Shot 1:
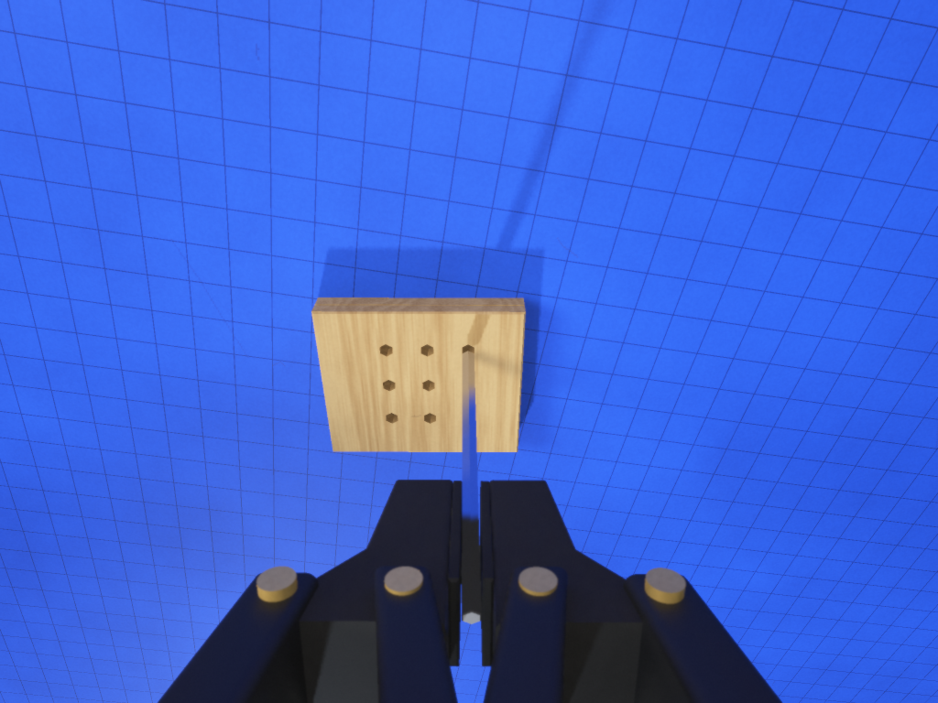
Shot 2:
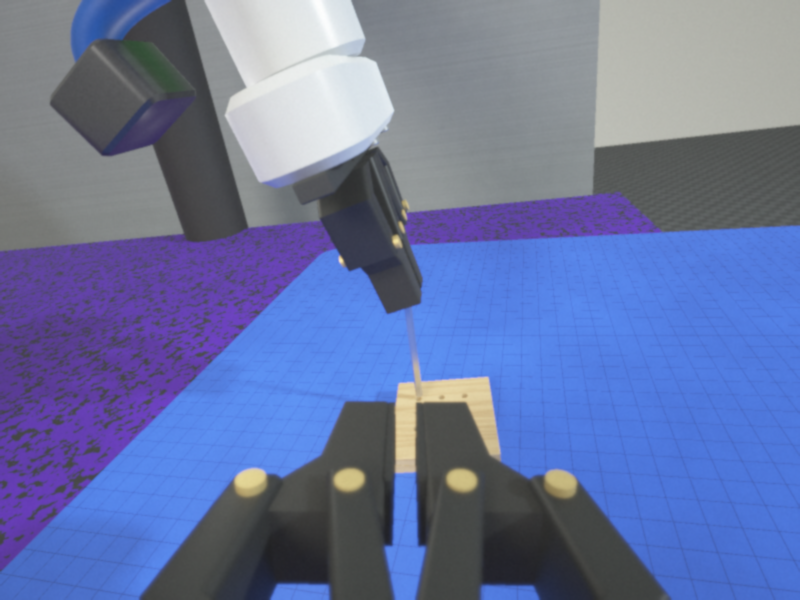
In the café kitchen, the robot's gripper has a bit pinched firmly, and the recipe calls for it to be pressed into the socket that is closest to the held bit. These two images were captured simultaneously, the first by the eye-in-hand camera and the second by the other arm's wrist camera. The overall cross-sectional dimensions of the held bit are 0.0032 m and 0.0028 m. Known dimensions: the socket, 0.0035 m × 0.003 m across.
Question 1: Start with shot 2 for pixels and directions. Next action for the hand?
It's lined up and straight, so guide it straight in.
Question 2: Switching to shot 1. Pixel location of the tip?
(468, 356)
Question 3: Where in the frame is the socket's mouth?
(468, 350)
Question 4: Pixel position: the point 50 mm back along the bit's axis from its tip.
(470, 519)
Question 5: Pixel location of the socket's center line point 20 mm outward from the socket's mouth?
(467, 400)
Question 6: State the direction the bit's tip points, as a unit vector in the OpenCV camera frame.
[-0.01, -0.54, 0.84]
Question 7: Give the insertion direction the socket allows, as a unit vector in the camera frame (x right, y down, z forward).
[0.00, -0.53, 0.85]
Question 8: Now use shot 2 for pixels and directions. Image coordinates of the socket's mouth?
(418, 398)
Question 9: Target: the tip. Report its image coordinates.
(419, 395)
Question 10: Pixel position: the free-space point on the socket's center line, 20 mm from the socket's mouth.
(413, 361)
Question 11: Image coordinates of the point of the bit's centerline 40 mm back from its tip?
(409, 316)
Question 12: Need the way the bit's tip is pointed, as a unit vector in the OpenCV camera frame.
[0.12, 0.90, 0.42]
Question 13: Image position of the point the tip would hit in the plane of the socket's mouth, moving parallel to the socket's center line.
(419, 398)
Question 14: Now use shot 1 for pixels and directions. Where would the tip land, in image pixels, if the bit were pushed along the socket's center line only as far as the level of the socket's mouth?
(468, 352)
